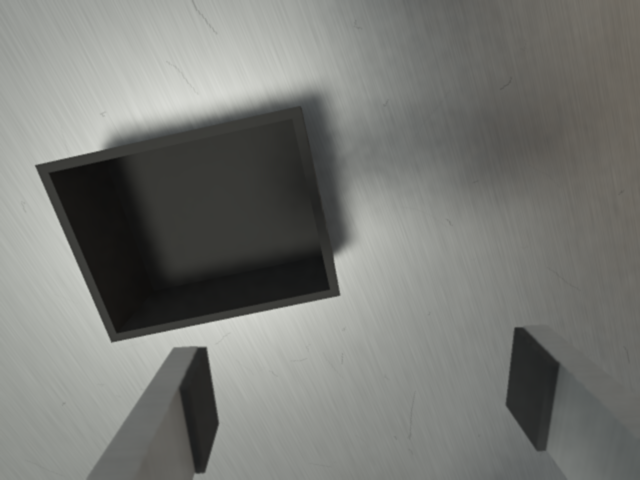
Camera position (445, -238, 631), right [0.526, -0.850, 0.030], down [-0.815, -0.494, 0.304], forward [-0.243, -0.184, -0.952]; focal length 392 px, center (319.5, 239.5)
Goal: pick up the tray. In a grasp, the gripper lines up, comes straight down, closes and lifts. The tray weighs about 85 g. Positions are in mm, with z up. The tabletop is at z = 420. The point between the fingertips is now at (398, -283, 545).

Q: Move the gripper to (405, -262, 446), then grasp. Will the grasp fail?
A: No.

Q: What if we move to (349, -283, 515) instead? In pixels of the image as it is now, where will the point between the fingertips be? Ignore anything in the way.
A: (276, 420)
